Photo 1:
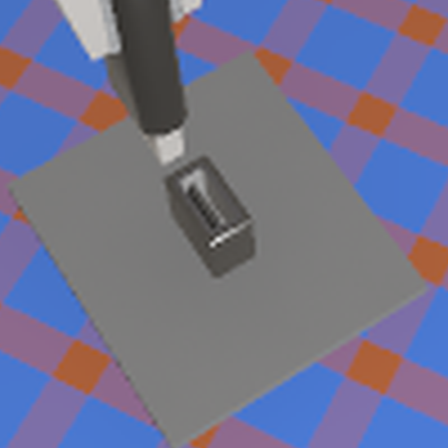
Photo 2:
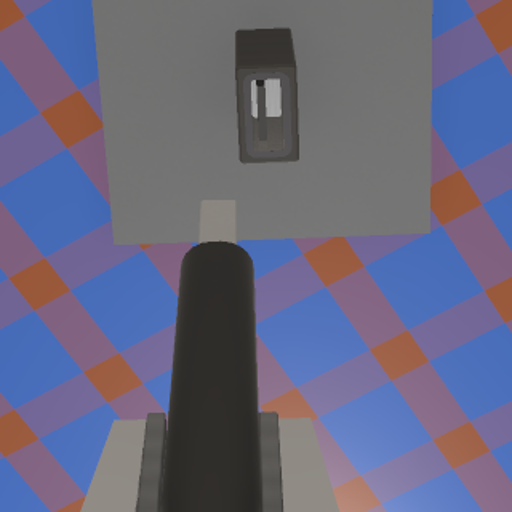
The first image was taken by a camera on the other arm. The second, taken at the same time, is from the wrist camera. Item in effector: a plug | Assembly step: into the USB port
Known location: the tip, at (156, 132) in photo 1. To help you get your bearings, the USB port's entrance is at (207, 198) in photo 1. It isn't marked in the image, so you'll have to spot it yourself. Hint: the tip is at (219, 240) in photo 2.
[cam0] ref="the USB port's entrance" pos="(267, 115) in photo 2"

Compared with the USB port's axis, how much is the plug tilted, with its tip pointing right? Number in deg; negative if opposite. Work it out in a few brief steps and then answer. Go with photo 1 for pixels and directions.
Tip at (156, 132)
30 mm back along its center line: (135, 35)
If it were straight, that would be at (135, 35)
The difference has a component of 0.0 px left
At about 6.72 px/mm, that's 0.0 / 6.72 = 0.0 mm
Its rear end leans asin(0.0 / 30) = 0° that way
Final answer: 0
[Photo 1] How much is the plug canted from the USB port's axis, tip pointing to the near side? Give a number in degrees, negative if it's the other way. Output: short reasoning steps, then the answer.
Tip at (156, 132)
30 mm back along its center line: (135, 35)
If it were straight, that would be at (135, 35)
The difference has a component of 0.0 px to the near side
At about 5.56 px/mm, that's 0.0 / 5.56 = 0.0 mm
Its rear end leans asin(0.0 / 30) = 0° that way
Final answer: 0
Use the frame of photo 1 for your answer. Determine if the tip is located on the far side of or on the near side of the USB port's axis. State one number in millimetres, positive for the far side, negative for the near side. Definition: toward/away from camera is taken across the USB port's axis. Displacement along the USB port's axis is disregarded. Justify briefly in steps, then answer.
Photo 1: tip at (156, 132), USB port at (207, 198)
Photo 2: tip at (219, 240), USB port at (267, 115)
Let g be the gap along the axis, d the offset away from photo 1's camera, and s the offset to the right in photo 1
s ≈ -6.6 mm
In photo 1 it looks 12.4 mm out along the axis: 0.45 g + 0.89 d + 0.02 s = 12.4
In photo 2 it looks 15.3 mm out along the axis: 0.45 g - 0.83 d + 0.34 s = 15.3
Solving: g = 33.6 mm, d = -2.9 mm
Final answer: -2.9
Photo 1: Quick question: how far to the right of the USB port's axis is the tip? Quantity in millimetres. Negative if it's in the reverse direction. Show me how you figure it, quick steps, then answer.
Tip at (156, 132), USB port at (207, 198)
Gap along the axis ≈ 33.7 mm
Pushed straight in, it lands at (175, 220)
Its miss has a component of 35.2 px left
Scale that way ≈ 5.34 px/mm
Offset = 35.2 / 5.34 = 6.6 mm
Final answer: -6.6
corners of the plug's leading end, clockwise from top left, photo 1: (127, 112), (151, 100), (185, 153), (162, 165)
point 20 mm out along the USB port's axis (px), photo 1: (198, 148)
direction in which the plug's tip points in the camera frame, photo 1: [-0.02, 0.49, 0.87]
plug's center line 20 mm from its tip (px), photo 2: (217, 344)
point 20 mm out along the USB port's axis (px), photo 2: (272, 179)
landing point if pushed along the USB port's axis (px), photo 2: (222, 120)
